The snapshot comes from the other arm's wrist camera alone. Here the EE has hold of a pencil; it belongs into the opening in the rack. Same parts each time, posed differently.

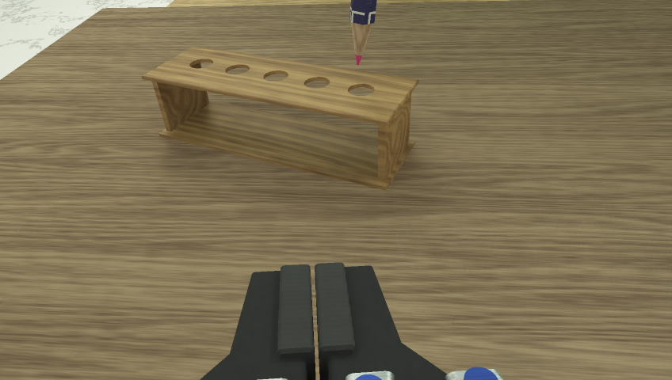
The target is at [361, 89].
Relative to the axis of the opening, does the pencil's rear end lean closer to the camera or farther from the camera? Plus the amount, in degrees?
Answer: 0 degrees
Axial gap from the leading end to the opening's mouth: 1.1 cm

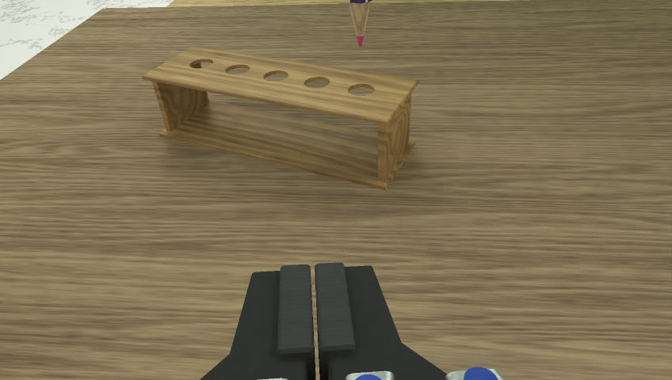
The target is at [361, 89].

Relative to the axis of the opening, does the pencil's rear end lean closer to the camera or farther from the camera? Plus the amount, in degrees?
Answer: 0 degrees
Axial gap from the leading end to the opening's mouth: 1.9 cm

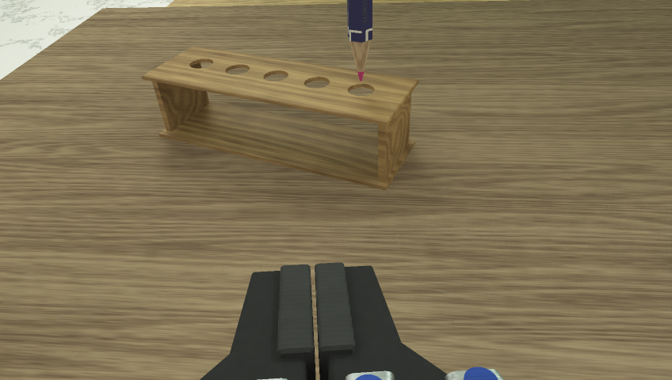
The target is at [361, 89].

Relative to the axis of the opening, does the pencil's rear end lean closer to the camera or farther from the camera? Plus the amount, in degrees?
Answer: 0 degrees
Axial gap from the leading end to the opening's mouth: 0.4 cm

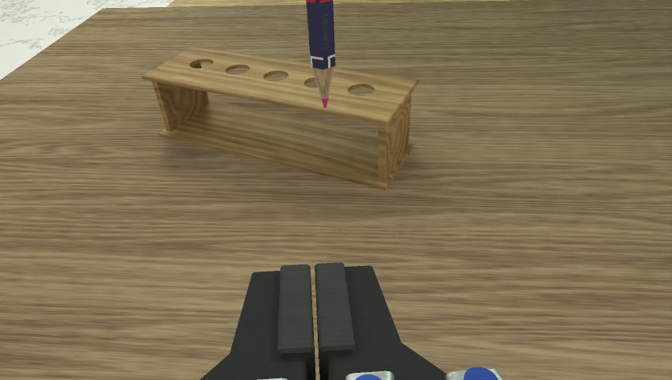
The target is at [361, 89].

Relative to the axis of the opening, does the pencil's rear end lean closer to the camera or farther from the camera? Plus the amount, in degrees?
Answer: Closer, 1 degree
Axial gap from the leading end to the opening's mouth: 0.1 cm

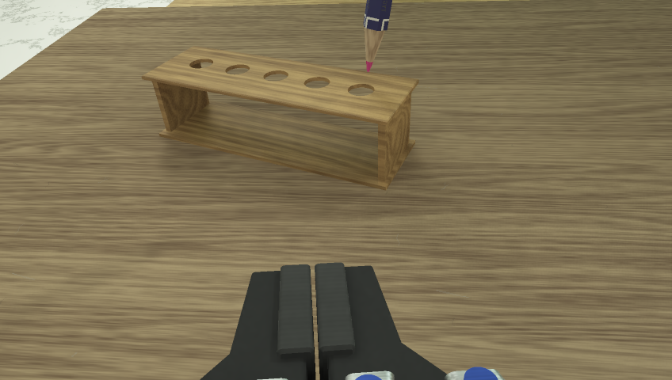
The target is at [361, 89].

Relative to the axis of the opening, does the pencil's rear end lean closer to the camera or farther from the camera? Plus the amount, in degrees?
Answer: Farther, 6 degrees
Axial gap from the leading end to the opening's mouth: 0.6 cm

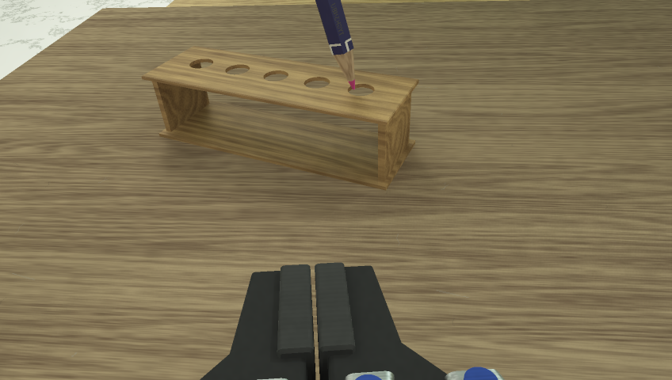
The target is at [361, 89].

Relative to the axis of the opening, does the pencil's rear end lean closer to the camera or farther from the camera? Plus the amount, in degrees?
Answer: Closer, 1 degree
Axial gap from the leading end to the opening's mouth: 0.0 cm
